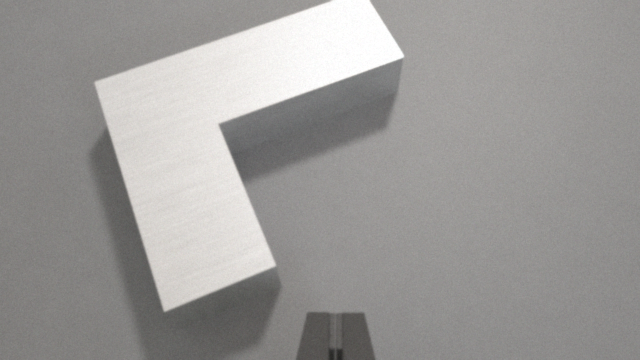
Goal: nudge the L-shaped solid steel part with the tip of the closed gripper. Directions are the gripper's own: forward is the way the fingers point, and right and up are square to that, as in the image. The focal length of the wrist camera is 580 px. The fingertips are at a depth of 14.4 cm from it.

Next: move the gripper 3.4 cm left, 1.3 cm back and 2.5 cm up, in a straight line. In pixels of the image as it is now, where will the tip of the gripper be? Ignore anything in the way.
(178, 284)

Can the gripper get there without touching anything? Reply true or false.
true
